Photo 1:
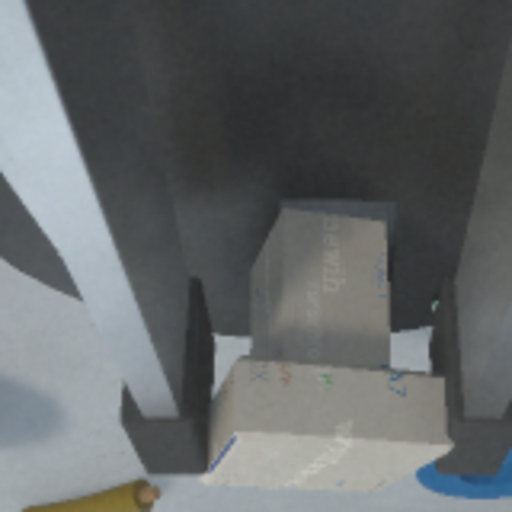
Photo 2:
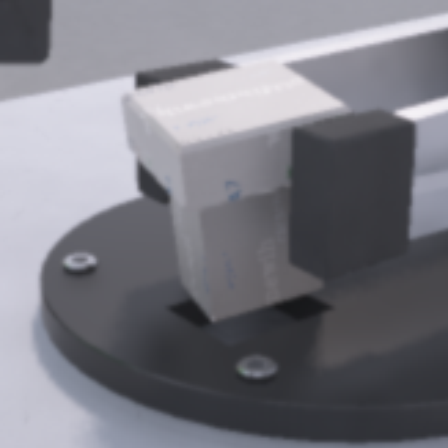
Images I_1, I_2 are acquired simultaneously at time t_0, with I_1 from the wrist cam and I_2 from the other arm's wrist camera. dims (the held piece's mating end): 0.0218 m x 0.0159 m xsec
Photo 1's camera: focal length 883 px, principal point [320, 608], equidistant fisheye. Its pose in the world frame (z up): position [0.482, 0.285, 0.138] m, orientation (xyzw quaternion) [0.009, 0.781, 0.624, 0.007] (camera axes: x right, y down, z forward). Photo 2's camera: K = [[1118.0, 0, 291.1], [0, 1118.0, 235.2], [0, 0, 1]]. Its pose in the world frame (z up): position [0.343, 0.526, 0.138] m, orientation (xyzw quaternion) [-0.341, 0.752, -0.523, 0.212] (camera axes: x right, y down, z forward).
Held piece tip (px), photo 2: [251, 285]
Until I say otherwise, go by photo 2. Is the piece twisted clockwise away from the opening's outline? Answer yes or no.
Yes
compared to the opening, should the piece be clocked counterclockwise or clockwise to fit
counterclockwise
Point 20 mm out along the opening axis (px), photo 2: [253, 204]
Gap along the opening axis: 0.0022 m
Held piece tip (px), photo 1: [314, 246]
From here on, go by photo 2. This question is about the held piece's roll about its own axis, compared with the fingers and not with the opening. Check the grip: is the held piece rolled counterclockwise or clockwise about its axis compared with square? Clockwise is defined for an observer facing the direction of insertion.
Clockwise
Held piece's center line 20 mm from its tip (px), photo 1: [316, 362]
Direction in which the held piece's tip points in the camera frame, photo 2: [0.07, 0.88, 0.47]
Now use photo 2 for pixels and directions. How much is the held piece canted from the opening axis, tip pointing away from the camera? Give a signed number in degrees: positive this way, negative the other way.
6
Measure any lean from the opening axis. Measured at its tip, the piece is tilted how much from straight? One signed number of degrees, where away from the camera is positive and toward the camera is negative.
+6°
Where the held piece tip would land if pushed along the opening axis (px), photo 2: [251, 296]
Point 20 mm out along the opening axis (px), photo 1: [339, 351]
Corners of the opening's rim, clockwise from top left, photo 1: [276, 200], [402, 201], [390, 289], [282, 288]
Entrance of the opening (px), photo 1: [338, 247]
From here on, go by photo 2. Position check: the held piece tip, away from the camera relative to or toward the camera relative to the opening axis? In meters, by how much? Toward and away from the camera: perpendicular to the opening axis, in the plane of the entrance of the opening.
0.0050 m away
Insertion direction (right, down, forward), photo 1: [0.00, -0.98, 0.22]
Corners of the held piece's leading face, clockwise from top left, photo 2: [181, 283], [286, 252], [323, 288], [212, 321]
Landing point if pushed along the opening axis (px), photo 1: [314, 235]
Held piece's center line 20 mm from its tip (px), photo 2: [241, 188]
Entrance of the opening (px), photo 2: [250, 307]
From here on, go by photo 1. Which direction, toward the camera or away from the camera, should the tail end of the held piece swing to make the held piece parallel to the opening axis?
Toward
